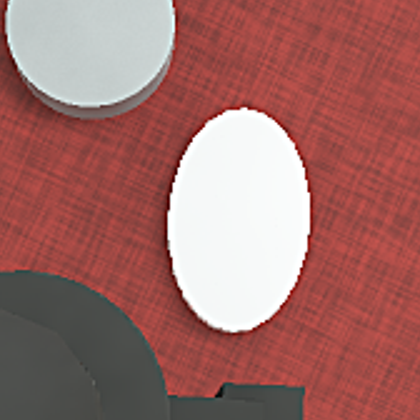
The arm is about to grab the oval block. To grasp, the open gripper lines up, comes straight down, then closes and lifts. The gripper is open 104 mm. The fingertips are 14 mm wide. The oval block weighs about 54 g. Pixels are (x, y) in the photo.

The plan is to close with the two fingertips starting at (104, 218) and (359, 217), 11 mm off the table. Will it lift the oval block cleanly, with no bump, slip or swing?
Yes.
